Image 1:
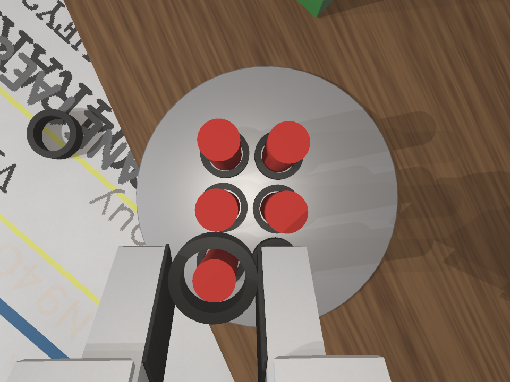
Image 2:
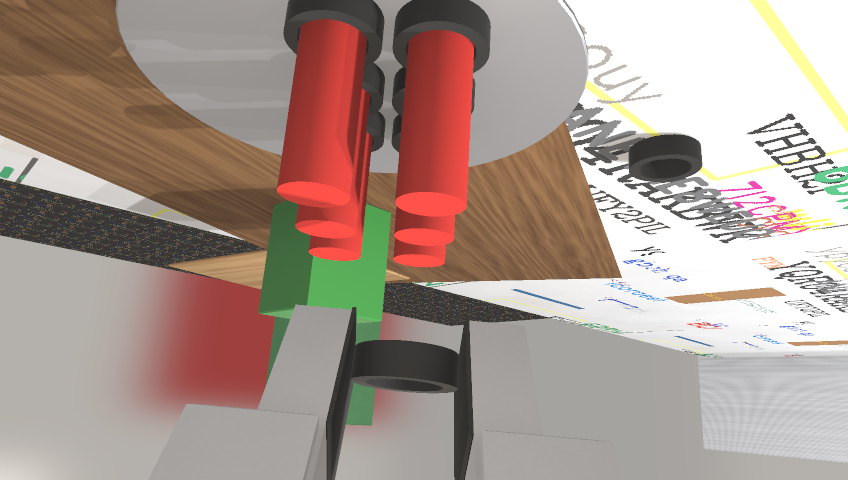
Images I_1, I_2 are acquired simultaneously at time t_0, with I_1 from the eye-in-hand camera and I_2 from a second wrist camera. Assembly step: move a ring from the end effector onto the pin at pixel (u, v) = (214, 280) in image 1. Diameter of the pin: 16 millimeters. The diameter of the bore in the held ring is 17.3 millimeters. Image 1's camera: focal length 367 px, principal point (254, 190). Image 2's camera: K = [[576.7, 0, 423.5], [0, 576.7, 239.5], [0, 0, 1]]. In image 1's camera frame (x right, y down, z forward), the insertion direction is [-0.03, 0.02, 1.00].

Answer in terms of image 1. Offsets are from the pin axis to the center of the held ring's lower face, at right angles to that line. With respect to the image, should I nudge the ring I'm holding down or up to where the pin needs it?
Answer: down
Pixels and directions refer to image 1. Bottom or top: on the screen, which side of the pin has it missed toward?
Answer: top
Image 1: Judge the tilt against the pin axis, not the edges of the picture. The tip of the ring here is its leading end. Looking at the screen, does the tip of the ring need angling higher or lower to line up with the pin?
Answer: Lower
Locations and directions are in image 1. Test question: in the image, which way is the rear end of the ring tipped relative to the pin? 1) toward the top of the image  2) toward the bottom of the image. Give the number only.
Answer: 2
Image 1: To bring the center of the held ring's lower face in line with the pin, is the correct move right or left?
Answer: Left
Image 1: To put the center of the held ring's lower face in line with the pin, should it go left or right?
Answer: Left
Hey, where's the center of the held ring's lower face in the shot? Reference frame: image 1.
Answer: (215, 272)
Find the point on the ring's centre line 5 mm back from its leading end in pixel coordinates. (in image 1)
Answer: (213, 278)
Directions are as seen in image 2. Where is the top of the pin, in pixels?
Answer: (430, 204)
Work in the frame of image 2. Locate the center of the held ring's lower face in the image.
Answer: (407, 351)
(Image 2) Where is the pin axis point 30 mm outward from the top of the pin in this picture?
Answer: (421, 340)
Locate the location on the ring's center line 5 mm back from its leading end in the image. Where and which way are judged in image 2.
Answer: (405, 373)
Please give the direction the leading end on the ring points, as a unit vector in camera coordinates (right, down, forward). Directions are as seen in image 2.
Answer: [0.08, -0.93, 0.37]
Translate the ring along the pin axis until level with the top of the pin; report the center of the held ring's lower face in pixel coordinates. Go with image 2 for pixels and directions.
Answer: (417, 217)
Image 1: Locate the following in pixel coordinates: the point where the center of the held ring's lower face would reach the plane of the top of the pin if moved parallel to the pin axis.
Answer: (222, 255)
